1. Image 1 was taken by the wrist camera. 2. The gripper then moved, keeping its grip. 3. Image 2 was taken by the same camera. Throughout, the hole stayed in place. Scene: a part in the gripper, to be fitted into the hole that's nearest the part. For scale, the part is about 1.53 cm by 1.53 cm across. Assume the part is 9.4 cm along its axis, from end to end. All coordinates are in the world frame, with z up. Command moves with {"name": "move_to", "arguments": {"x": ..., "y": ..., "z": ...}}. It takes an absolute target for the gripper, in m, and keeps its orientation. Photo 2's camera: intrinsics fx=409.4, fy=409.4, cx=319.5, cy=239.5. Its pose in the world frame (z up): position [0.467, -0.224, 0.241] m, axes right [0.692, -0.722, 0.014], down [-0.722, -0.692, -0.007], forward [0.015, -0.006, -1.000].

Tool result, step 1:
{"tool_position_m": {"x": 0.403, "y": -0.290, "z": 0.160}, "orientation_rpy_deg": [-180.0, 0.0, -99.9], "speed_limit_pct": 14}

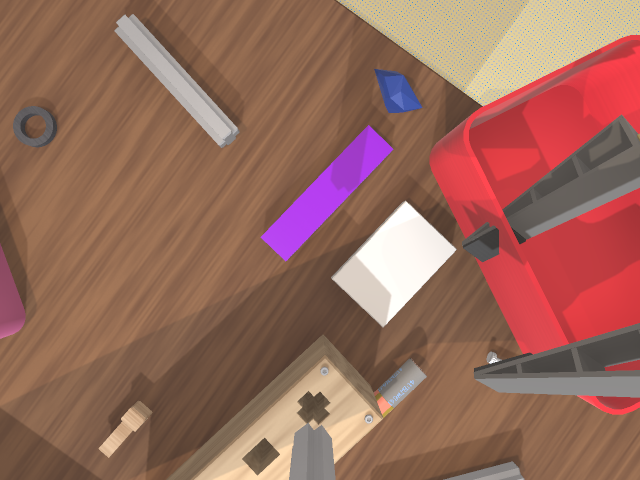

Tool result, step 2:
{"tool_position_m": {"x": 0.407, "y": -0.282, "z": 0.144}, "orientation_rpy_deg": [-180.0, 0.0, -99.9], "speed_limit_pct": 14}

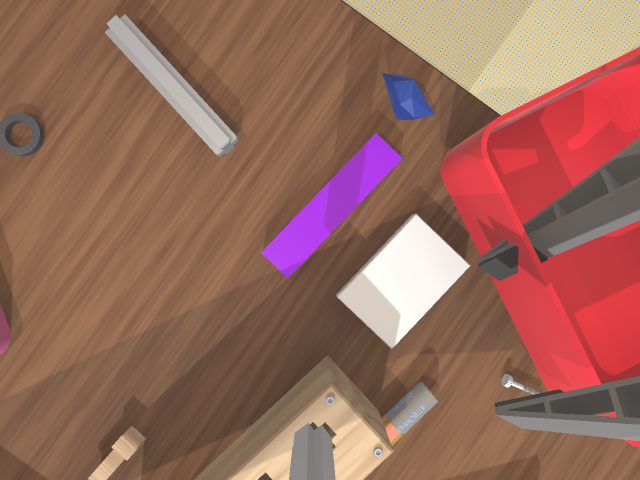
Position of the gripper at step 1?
{"x": 0.403, "y": -0.290, "z": 0.160}
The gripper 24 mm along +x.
{"name": "move_to", "arguments": {"x": 0.431, "y": -0.282, "z": 0.144}}
